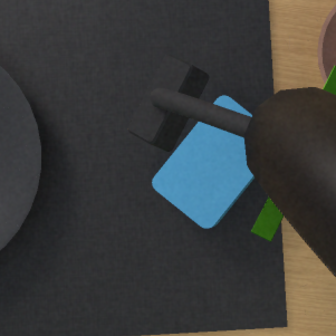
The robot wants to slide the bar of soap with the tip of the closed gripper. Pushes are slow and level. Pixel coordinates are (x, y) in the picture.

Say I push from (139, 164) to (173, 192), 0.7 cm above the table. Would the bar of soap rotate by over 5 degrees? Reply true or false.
true
